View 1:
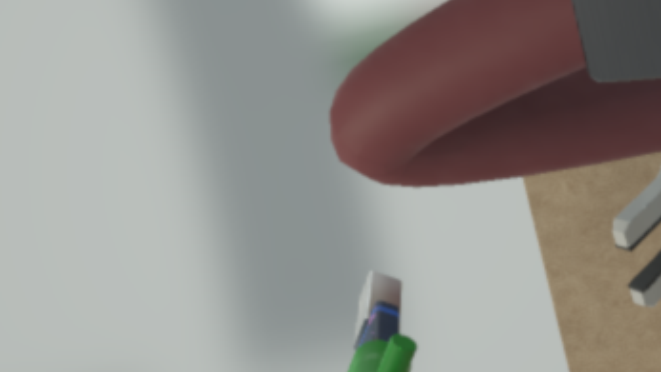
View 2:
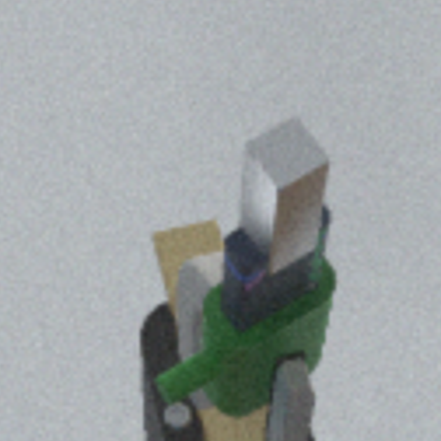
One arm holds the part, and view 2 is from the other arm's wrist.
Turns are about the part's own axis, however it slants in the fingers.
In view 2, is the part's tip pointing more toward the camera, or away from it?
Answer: Toward

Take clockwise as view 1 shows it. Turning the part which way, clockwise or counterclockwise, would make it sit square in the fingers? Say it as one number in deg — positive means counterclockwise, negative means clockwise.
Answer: 19

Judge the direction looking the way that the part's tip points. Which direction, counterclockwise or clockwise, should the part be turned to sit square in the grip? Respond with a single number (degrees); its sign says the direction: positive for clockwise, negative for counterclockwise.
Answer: -19
